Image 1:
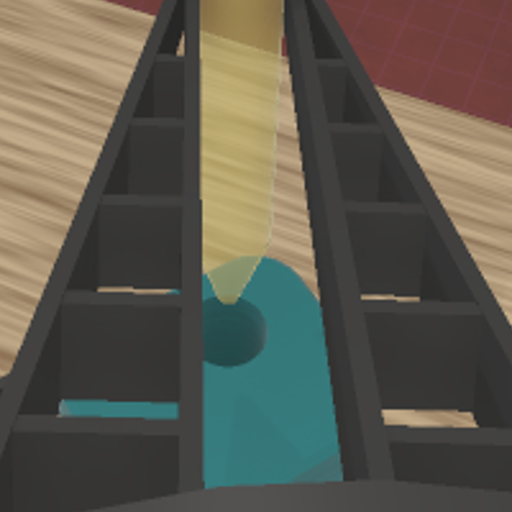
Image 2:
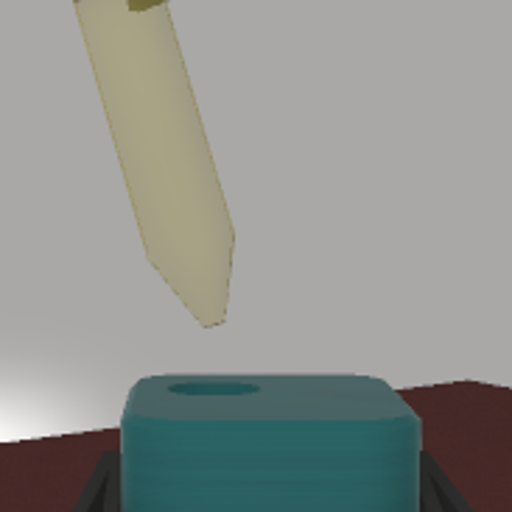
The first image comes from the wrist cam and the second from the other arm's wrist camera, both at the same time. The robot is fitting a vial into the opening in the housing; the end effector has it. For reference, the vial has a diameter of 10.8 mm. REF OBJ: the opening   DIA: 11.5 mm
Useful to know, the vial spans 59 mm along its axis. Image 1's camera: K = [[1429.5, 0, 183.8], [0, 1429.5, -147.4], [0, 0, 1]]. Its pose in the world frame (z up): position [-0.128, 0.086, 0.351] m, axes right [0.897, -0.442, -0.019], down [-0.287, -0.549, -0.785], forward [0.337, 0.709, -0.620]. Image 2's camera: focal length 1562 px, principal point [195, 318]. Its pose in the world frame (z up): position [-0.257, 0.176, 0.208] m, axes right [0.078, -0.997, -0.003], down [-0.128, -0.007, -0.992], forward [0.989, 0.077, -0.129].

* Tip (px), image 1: [227, 297]
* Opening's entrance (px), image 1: [226, 330]
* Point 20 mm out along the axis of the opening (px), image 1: [230, 240]
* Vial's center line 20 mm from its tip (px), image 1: [233, 167]
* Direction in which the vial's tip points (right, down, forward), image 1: [-0.03, 0.95, 0.31]
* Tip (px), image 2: [214, 324]
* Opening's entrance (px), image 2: [213, 388]
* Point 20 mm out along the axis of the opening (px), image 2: [213, 220]
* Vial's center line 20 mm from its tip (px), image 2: [167, 165]
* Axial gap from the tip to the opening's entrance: 7.6 mm
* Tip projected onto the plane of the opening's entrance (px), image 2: [214, 388]
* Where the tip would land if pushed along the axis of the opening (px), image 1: [226, 330]
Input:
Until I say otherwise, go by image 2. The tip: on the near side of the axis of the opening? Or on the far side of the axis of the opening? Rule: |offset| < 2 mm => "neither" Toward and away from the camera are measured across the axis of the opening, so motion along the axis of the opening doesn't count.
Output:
neither
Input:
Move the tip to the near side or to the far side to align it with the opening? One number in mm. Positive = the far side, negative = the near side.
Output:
0.1
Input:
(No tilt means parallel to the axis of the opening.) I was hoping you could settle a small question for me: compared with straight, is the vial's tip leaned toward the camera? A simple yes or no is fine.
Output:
Yes
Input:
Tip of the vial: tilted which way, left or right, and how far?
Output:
16.2° to the right
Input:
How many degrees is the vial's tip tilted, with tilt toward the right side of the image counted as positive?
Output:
16.2°
